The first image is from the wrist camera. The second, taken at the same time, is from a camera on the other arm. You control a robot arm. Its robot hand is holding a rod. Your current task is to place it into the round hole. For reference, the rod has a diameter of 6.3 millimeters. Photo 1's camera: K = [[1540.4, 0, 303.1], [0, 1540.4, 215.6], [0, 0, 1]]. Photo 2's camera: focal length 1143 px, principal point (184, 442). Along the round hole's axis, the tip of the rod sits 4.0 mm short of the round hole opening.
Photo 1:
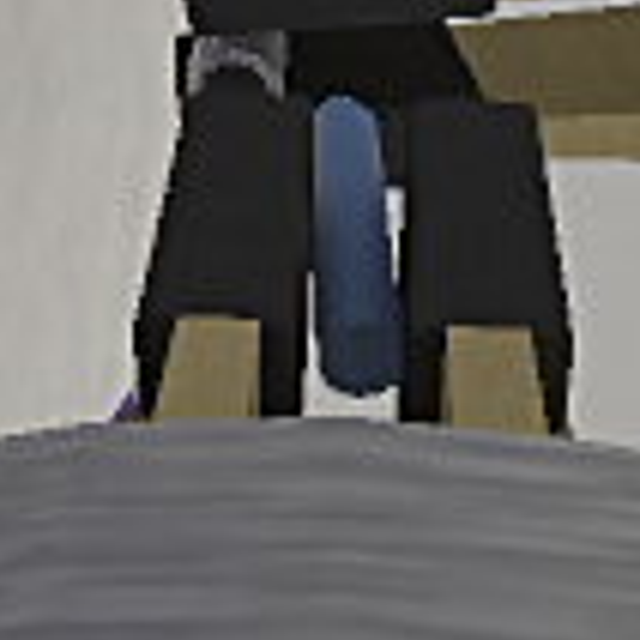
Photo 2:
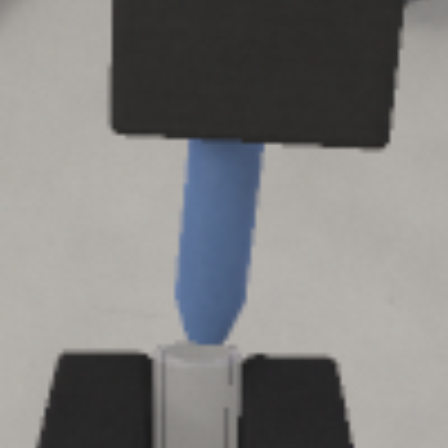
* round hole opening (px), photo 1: (233, 94)
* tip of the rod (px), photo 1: (339, 113)
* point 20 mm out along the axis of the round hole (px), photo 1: (214, 217)
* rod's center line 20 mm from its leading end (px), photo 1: (349, 227)
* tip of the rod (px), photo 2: (205, 338)
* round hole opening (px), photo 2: (197, 351)
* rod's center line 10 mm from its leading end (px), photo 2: (217, 228)
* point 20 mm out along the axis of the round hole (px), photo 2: (202, 143)
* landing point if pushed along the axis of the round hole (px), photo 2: (204, 381)
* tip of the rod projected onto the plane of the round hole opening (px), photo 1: (340, 90)
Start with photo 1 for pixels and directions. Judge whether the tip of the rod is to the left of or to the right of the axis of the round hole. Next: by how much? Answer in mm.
right, 9.9 mm
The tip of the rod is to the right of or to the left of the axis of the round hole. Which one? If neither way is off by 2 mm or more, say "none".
right
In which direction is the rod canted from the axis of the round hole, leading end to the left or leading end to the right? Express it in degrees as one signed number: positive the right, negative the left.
-3
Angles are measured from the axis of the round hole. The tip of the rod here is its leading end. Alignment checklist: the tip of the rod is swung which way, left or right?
left
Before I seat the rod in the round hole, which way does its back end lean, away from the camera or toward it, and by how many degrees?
Toward the camera, by 5 degrees.
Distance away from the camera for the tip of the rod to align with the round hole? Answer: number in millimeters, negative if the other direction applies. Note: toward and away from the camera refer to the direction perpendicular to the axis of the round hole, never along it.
1.5
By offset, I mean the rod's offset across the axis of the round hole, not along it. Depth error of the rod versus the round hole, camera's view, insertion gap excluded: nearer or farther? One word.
nearer
